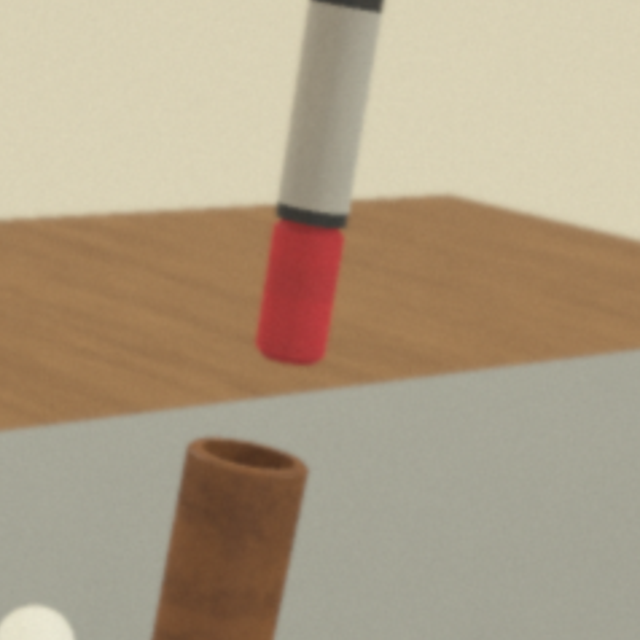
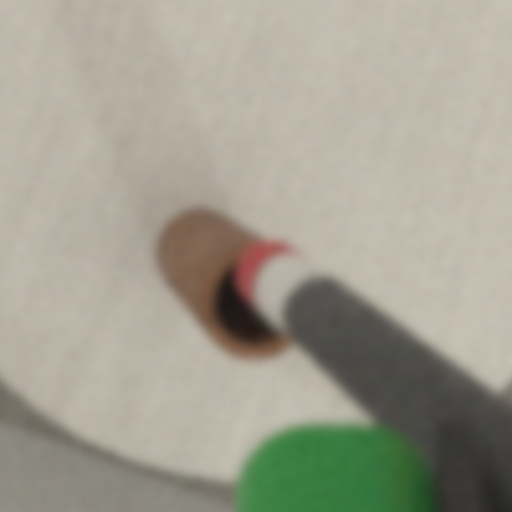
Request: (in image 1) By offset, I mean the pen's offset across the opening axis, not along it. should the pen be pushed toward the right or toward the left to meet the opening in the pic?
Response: toward the left
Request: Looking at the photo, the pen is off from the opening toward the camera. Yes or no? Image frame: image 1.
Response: Yes
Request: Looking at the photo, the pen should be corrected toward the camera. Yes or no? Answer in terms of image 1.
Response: No
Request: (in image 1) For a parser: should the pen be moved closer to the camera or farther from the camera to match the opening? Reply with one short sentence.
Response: It should be moved farther from the camera.
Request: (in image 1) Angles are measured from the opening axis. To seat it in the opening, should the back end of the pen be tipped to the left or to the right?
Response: right
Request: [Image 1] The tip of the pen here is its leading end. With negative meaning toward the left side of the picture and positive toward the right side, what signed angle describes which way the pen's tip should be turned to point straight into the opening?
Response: -2.1°
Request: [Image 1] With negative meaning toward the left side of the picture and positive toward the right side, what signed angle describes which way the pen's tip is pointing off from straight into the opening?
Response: +2.1°
